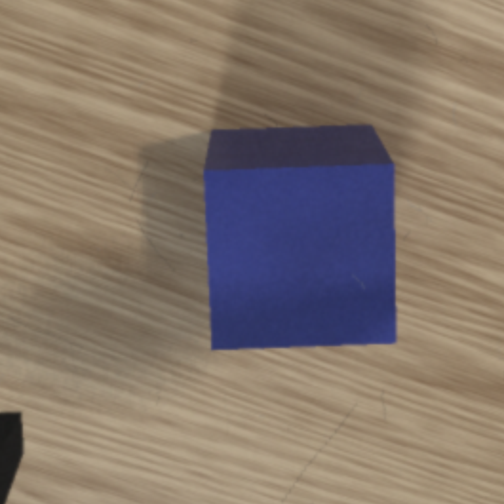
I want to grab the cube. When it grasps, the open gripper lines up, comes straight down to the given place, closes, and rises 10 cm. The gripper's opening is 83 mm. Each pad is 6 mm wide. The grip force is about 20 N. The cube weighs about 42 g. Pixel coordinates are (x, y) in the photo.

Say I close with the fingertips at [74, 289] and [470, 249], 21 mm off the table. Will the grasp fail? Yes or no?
No
